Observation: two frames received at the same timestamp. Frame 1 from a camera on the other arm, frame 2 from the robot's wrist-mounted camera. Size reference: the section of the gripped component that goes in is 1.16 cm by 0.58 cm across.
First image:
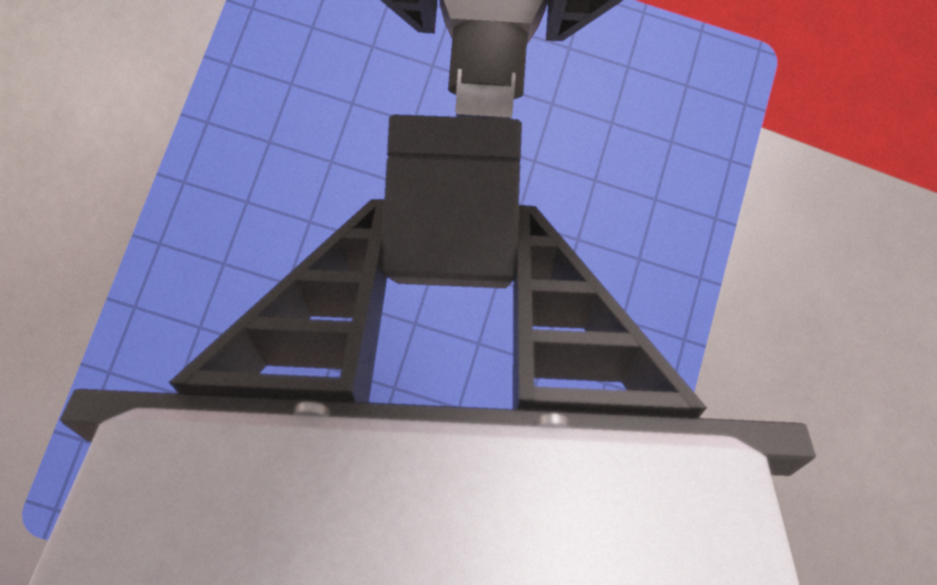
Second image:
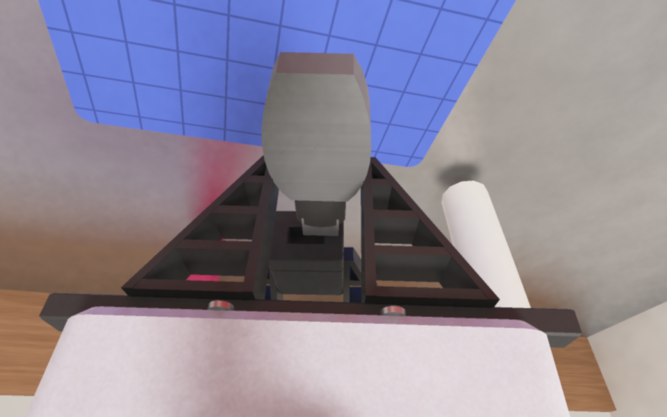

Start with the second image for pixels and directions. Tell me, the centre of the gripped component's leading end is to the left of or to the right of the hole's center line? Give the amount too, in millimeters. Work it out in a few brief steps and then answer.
Leading end at [321, 228], hole at [306, 234]
Gap along the axis ≈ 3.0 mm
Pushed straight in, it lands at [321, 233]
Its miss has a component of 15.7 px to the right
Scale that way ≈ 2.95 px/mm
Offset = 15.7 / 2.95 = 5.3 mm
Answer: 5.3 mm right
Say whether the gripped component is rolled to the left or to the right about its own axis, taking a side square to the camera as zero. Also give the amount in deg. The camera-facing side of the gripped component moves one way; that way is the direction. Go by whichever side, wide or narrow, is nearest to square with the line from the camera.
4° left
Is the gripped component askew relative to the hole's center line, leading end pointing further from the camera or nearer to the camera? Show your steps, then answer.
If it were straight, the gripped component would be seen about 31° from end-on
It's seen about 34° from end-on
Its tail end leans 34 - 31 = 3° further from the camera, so its leading end points nearer to the camera
Answer: Nearer
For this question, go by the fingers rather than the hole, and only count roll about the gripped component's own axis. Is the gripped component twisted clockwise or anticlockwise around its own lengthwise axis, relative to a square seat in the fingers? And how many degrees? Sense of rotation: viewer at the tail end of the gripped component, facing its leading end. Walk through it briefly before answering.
Across its leading end, its midline runs from [304, 228] to [337, 229]
Square in the fingers, that would run from [304, 228] to [337, 229]
So it's rolled about 0°
Answer: 0°
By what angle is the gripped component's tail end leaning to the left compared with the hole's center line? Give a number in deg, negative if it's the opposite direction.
-2
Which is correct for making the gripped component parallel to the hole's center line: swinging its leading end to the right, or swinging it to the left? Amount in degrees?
2° right
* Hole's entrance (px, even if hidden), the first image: [457, 133]
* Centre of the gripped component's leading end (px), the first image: [483, 121]
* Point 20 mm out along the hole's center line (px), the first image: [461, 38]
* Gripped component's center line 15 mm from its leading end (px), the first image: [488, 53]
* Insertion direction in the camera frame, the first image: [-0.05, 1.00, -0.07]
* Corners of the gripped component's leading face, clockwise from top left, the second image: [305, 221], [337, 222], [337, 236], [304, 235]
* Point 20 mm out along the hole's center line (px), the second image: [300, 201]
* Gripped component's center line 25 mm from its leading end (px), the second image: [319, 178]
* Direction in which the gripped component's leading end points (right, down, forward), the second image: [-0.01, 0.61, 0.80]
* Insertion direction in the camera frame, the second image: [0.03, 0.55, 0.84]
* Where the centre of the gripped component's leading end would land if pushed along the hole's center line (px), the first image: [482, 135]
